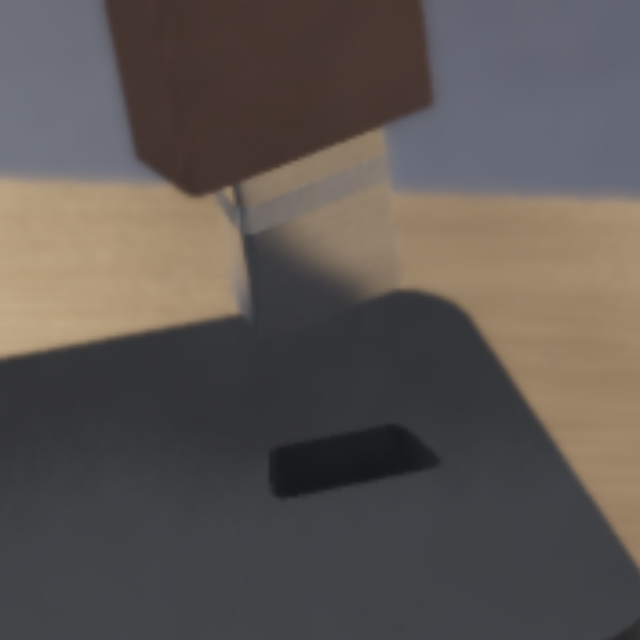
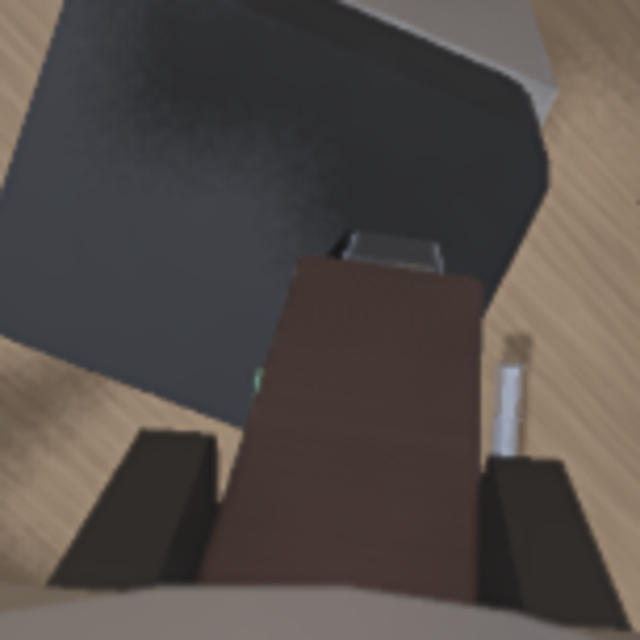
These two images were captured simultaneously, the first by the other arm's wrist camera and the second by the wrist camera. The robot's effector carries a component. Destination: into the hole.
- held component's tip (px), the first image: (314, 298)
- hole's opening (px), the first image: (347, 459)
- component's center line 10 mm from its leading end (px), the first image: (292, 161)
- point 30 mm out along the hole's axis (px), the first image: (306, 35)
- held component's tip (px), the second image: (393, 260)
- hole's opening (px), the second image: (375, 266)
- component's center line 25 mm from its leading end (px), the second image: (377, 354)
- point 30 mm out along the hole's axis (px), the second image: (371, 381)
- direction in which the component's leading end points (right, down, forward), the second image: [0.07, -0.45, 0.89]
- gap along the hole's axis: 10 mm
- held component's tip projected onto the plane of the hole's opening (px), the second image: (393, 229)
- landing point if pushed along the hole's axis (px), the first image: (326, 422)

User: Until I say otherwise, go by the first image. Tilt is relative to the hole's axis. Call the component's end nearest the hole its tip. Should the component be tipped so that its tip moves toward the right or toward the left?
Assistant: Its tip should move toward the left.

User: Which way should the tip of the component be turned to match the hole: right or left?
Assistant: Left

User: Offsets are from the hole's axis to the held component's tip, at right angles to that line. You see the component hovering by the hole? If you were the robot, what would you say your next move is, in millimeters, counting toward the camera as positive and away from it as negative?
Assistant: +5 mm

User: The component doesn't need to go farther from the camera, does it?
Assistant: No, it doesn't.

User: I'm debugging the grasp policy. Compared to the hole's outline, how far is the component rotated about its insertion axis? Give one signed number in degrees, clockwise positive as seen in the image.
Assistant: -16°

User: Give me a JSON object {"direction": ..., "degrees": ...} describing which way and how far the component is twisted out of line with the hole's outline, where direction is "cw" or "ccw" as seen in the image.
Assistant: {"direction": "ccw", "degrees": 16}

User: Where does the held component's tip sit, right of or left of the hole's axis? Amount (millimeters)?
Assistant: 1 mm left

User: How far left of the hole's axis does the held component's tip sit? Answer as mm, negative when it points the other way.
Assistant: 1

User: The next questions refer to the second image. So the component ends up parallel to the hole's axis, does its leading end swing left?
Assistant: yes

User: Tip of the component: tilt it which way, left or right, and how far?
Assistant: 3° to the left
